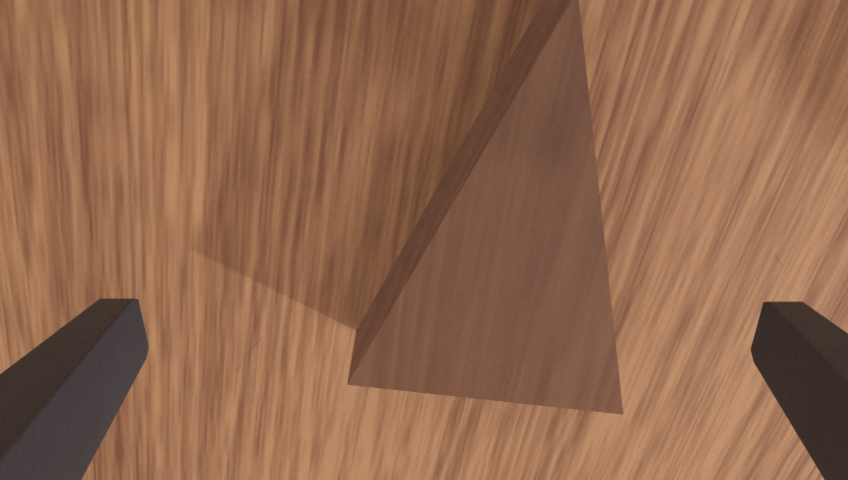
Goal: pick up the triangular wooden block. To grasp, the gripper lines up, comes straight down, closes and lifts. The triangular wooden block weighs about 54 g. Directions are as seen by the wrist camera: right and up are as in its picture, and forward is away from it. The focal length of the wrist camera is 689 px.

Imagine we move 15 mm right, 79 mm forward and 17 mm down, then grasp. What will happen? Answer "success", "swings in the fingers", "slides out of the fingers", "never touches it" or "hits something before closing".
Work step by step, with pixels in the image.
Open fingertips: (315, 350) and (673, 351)
Their height above the table: 10 mm
Way in: clear.
The fingers overlap it by 15 mm from their tips.
Width at the pads: 71 mm
Once gripped, the pads press on it about 5° from head-on.
Weight: about 54 g
Center of mass: (506, 264), 31 mm horizontally from the middle of where it's gripped
The pads can hold that.
Answer: success

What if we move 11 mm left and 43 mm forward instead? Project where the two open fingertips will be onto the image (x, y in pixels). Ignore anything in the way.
(173, 300) and (614, 302)

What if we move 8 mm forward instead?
(162, 318) and (735, 321)
